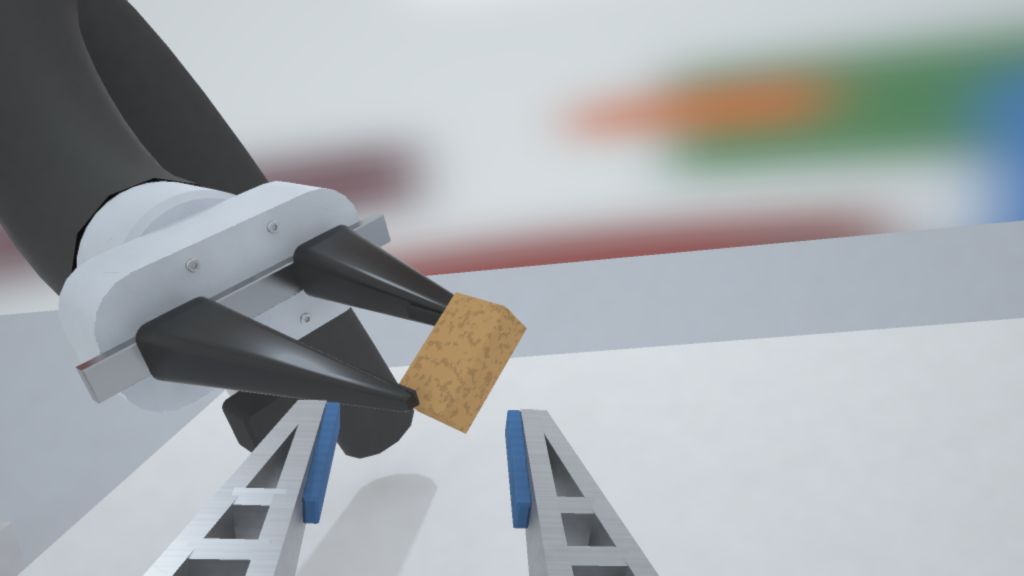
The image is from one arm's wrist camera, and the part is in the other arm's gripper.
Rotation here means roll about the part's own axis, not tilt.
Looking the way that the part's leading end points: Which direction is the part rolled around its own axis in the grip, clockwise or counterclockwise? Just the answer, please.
Clockwise
